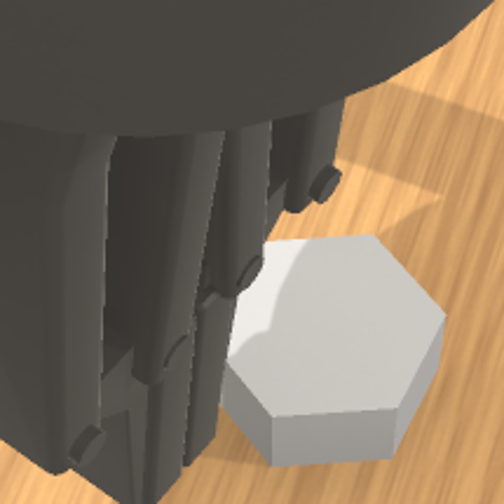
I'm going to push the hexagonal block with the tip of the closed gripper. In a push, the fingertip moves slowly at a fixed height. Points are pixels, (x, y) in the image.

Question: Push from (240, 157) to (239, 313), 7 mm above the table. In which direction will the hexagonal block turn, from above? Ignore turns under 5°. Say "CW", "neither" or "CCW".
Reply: CCW
